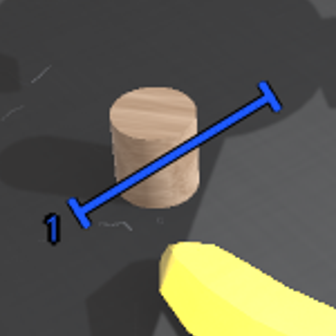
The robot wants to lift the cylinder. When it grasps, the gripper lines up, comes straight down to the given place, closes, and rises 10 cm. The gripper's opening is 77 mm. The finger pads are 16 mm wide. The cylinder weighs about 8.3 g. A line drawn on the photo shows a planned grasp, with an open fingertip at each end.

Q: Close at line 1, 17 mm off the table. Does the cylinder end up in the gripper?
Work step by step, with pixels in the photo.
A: Open fingertips: (79, 212) and (269, 96)
Way in: clear.
The fingers overlap it by 10 mm from their tips.
Width at the pads: 24 mm
Once gripped, the pads press on it about 10° from head-on.
Weight: about 8.3 g
Center of mass: (155, 147), 8 mm horizontally from the middle of where it's gripped
The pads can hold that.
Answer: Yes.
